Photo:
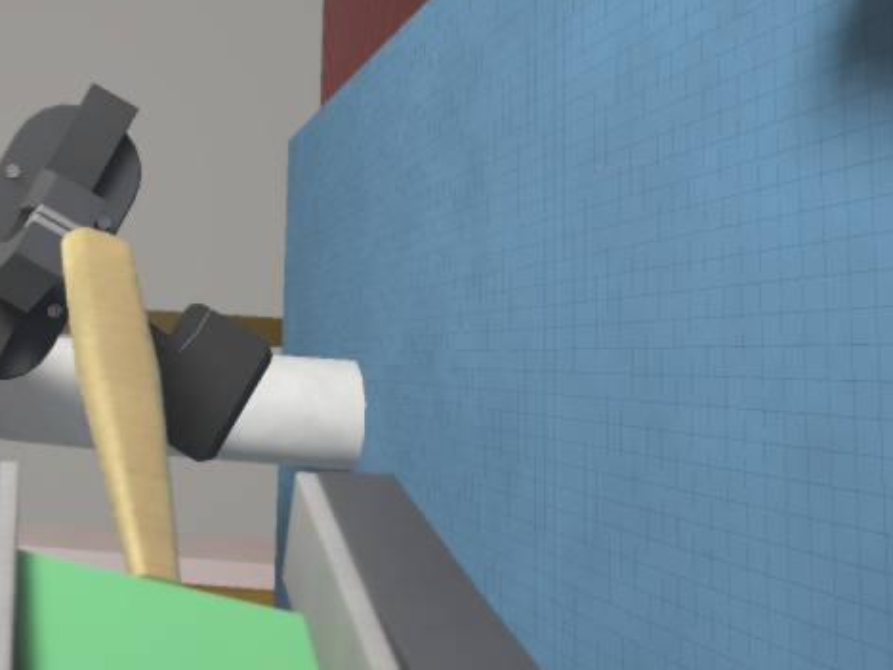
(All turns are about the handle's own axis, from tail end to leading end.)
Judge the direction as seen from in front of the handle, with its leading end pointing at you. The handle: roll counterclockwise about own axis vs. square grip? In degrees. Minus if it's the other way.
16

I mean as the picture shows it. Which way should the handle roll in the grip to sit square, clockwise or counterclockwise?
counterclockwise

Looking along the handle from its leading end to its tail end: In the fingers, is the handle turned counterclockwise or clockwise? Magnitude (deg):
counterclockwise, 16°
